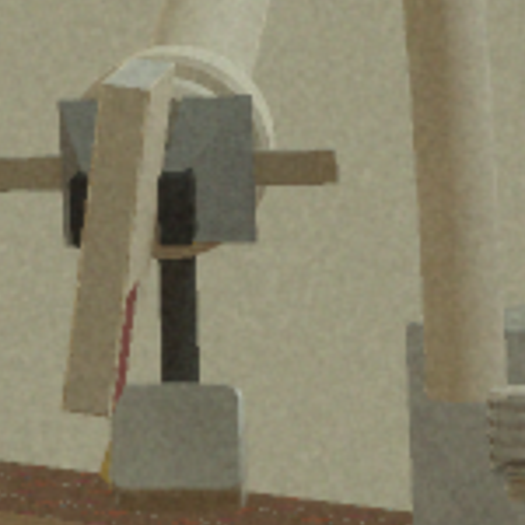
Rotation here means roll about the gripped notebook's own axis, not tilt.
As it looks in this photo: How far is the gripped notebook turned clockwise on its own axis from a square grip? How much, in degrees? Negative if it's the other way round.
9
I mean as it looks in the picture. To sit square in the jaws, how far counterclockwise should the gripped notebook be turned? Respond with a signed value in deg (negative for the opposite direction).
9
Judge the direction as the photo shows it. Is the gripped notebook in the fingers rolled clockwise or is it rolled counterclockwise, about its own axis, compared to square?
Clockwise
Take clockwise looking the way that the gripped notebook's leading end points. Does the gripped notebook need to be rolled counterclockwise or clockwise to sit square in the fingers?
Clockwise
